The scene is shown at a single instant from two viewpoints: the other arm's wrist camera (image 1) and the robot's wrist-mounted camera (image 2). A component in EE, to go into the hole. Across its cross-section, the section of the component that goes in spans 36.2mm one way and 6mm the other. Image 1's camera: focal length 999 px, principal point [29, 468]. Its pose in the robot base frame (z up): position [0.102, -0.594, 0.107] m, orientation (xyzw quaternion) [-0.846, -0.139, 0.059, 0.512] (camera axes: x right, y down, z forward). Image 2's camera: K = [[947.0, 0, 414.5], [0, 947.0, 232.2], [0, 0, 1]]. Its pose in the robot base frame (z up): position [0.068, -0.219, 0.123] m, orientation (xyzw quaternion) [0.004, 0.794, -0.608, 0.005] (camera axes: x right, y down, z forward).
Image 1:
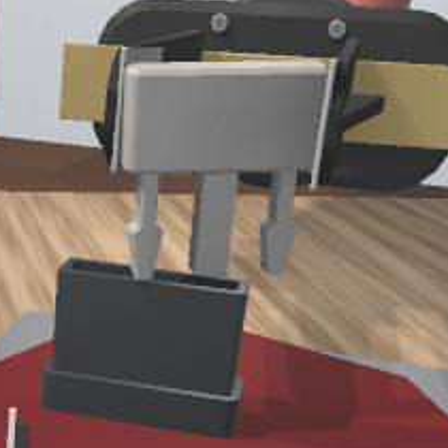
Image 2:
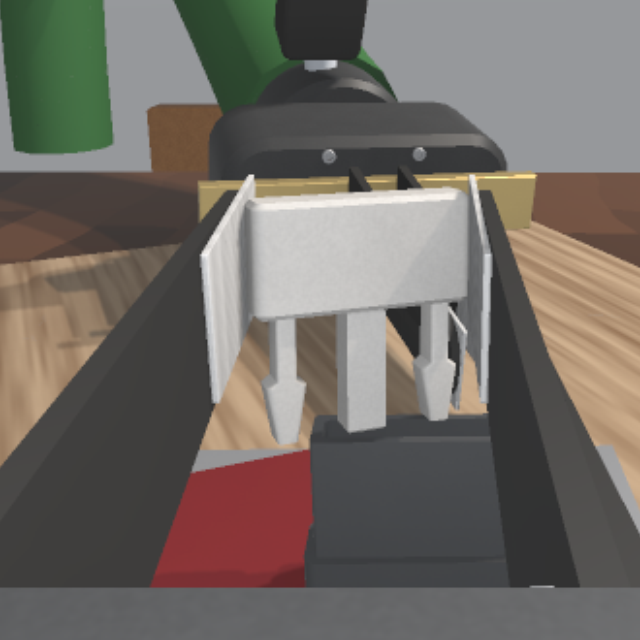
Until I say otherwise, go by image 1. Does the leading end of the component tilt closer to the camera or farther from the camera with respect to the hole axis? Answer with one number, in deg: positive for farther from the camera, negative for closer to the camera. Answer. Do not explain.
4
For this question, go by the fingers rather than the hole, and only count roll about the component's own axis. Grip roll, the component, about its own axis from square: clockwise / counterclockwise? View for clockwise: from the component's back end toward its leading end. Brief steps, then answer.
Across its leading end, its midline runs from [133, 274] to [279, 269]
Square in the fingers, that would run from [134, 264] to [282, 280]
So it's rolled about 23° counterclockwise
=> Counterclockwise
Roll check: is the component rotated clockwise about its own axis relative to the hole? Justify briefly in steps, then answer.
Across its leading end, its midline runs from [133, 274] to [279, 269]
Matched to the hole, that would run from [134, 264] to [282, 280]
So it's rolled about 23° counterclockwise
=> No
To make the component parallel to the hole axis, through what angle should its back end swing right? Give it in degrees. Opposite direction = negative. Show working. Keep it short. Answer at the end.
Leading end at [207, 272]
30 mm back along its center line: [221, 131]
If it were straight, that would be at [225, 129]
The difference has a component of 4.0 px left
At about 4.96 px/mm, that's 4.0 / 4.96 = 0.8 mm
Its back end leans asin(0.8 / 30) = 2° that way, so its leading end points right
=> 2
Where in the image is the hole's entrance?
[153, 275]
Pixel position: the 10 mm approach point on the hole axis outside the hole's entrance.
[158, 230]
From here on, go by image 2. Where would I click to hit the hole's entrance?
[423, 427]
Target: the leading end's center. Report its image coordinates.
[361, 425]
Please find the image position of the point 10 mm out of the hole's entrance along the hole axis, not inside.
[422, 377]
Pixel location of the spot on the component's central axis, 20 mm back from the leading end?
[360, 320]
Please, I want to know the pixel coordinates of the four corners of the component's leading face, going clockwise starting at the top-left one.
[270, 432], [435, 407], [448, 418], [278, 445]
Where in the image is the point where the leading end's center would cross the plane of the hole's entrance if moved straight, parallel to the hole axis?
[361, 433]
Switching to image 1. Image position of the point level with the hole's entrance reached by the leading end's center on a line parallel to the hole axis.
[206, 279]
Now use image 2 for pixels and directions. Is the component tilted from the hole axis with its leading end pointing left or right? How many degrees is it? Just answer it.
1° left
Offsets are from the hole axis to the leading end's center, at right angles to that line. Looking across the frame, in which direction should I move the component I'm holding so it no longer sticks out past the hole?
To the right.
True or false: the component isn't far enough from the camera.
True
